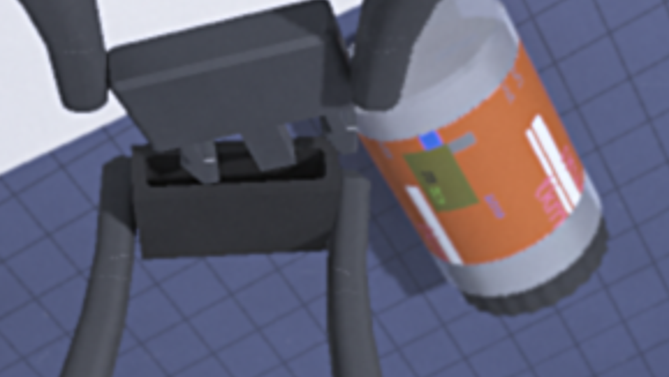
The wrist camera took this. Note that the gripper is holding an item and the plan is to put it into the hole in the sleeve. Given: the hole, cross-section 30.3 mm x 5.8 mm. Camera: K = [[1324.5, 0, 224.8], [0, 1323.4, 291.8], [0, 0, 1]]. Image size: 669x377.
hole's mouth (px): (235, 167)
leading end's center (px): (277, 156)
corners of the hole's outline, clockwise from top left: (144, 155), (324, 147), (327, 179), (145, 187)
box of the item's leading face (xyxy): [200, 127, 357, 185]
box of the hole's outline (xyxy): [144, 147, 327, 187]
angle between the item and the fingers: 15°
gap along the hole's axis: 5.2 mm
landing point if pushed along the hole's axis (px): (276, 169)
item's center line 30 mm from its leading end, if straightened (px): (287, 68)
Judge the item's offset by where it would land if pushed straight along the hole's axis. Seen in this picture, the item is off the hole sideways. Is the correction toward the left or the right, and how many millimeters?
Toward the left, 6.8 mm
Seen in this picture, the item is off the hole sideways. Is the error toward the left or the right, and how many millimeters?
Toward the right, 6.8 mm
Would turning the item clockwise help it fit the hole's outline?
Yes.
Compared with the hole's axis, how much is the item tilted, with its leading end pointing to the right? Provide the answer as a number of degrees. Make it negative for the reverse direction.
16
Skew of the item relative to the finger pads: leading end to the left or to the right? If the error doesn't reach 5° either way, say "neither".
right
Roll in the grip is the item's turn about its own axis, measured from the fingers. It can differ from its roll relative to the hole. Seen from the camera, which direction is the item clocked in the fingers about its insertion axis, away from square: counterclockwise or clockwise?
counterclockwise
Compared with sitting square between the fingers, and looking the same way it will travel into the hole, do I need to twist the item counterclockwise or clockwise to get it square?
clockwise
